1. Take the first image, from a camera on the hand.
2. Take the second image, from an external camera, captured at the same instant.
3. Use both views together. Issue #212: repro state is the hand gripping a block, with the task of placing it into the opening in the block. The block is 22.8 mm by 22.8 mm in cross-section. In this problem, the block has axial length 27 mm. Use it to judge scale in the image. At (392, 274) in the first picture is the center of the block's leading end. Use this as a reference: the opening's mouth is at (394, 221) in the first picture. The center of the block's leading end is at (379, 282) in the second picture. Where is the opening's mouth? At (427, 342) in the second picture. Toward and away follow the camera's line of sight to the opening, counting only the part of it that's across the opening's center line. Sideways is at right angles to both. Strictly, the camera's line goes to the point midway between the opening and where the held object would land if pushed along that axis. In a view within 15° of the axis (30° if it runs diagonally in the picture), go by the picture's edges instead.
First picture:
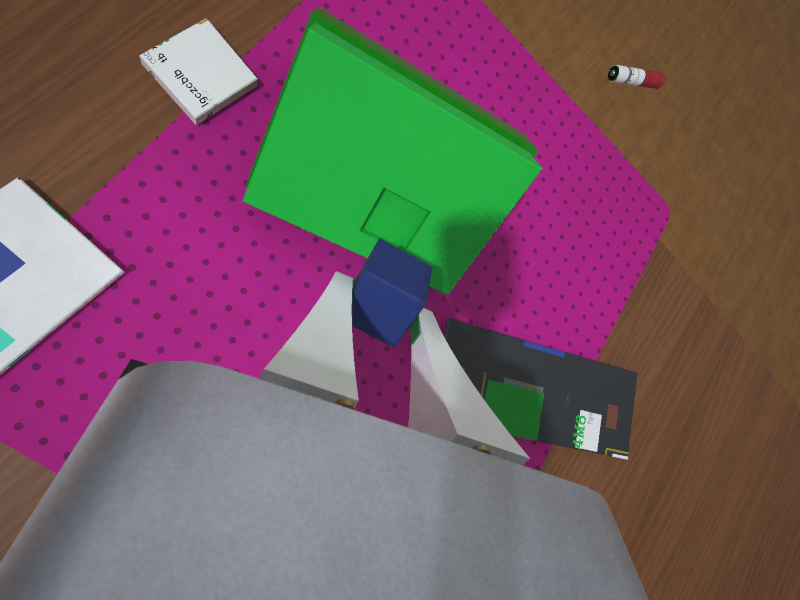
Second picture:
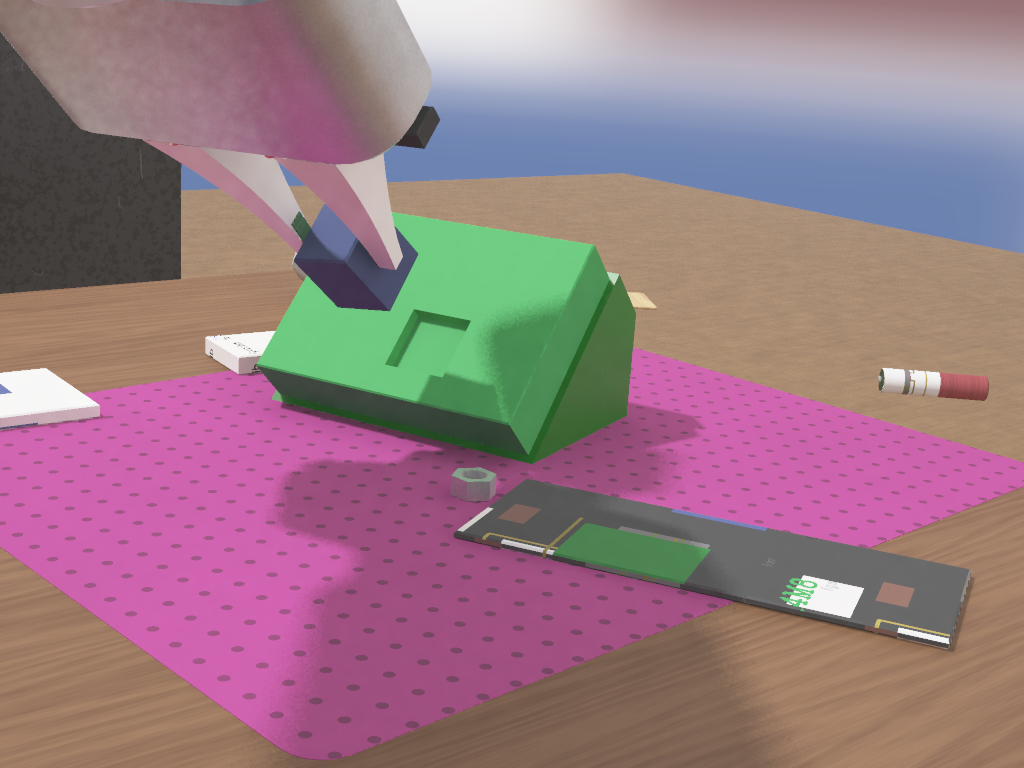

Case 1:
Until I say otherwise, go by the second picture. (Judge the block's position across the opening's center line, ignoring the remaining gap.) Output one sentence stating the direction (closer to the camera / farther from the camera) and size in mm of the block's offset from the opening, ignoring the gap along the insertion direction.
The block is 1.6 mm closer to the camera.
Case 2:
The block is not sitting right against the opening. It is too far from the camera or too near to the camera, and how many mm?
Too near to the camera, by 1.6 mm.
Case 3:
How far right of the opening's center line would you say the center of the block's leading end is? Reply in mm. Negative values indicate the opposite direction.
-2.5
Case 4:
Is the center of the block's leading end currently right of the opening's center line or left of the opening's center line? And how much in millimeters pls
2.5 mm left
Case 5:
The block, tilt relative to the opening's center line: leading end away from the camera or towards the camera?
towards
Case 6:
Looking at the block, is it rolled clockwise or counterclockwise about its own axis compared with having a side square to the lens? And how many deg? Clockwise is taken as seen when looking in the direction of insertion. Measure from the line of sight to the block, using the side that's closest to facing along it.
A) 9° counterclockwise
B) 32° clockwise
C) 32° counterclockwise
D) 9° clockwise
C
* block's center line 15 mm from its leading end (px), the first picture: (386, 293)
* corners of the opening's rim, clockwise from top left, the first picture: (383, 187), (431, 211), (404, 252), (359, 231)
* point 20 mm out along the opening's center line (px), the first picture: (395, 242)
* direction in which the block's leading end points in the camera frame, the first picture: [0.13, -0.53, 0.84]
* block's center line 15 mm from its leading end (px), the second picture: (354, 254)
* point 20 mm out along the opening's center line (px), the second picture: (406, 310)
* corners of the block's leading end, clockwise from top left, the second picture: (368, 254), (417, 257), (390, 310), (341, 307)
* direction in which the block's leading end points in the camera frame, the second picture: [0.46, 0.54, 0.71]
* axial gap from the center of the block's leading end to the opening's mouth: 40.3 mm
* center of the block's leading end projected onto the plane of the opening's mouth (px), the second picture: (423, 349)
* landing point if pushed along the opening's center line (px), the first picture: (391, 226)
